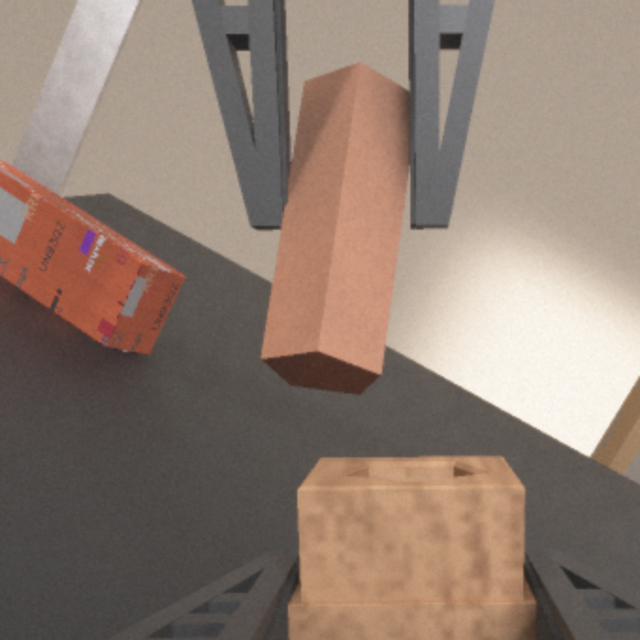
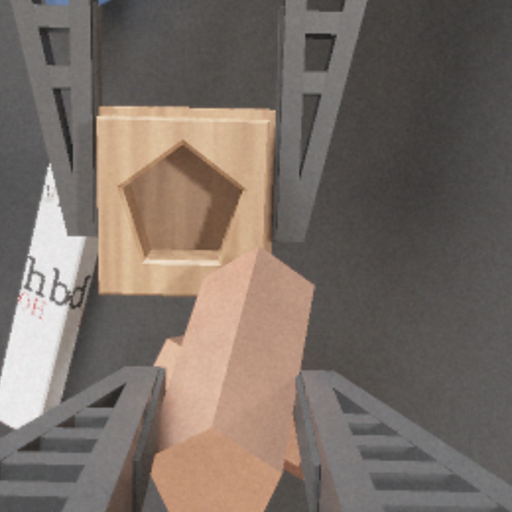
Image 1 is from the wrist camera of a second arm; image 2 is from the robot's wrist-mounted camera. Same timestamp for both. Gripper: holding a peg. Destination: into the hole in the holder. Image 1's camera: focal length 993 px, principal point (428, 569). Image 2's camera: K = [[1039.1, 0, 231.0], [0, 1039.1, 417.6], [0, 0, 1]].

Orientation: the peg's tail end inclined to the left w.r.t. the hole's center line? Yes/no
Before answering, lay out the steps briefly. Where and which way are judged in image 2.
Leading end at (258, 296)
30 mm back along its center line: (229, 417)
If it were straight, that would be at (262, 338)
The difference has a component of 33.3 px to the left
At about 7.68 px/mm, that's 33.3 / 7.68 = 4.3 mm
Its tail end leans asin(4.3 / 30) = 8° that way, so its leading end points to the right
So: yes
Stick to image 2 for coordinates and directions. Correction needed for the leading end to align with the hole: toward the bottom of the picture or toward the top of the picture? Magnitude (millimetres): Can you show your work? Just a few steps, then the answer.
Leading end at (258, 296), hole at (182, 209)
Gap along the axis ≈ 12.3 mm
Pushed straight in, it lands at (257, 283)
Its miss has a component of 73.8 px toward the bottom of the picture
Scale that way ≈ 6.09 px/mm
Offset = 73.8 / 6.09 = 12.1 mm
So: 12.1 mm up
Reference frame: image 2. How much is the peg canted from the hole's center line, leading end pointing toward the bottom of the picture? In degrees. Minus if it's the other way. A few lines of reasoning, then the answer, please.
Leading end at (258, 296)
30 mm back along its center line: (229, 417)
If it were straight, that would be at (262, 338)
The difference has a component of 83.4 px toward the bottom of the picture
At about 7.43 px/mm, that's 83.4 / 7.43 = 11.2 mm
Its tail end leans asin(11.2 / 30) = 22° that way, so its leading end points toward the top of the picture
So: -22
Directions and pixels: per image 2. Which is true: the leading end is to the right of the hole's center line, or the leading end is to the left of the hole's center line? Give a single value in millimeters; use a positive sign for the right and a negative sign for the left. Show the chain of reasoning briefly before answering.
Leading end at (258, 296), hole at (182, 209)
Gap along the axis ≈ 12.3 mm
Pushed straight in, it lands at (257, 283)
Its miss has a component of 75.0 px to the right
Scale that way ≈ 6.06 px/mm
Offset = 75.0 / 6.06 = 12.4 mm
So: 12.4
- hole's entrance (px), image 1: (411, 469)
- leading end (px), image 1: (322, 373)
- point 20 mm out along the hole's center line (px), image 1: (409, 317)
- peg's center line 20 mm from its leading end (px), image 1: (341, 244)
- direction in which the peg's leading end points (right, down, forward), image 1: [-0.12, 0.98, -0.15]
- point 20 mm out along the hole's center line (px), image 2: (174, 223)
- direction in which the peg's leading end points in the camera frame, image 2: [0.15, -0.62, 0.77]
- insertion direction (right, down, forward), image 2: [0.01, -0.29, 0.96]
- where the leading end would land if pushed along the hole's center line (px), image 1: (325, 459)
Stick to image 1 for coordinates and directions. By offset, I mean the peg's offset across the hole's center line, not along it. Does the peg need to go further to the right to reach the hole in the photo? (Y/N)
Y
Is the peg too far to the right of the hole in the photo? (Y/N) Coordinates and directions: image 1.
N
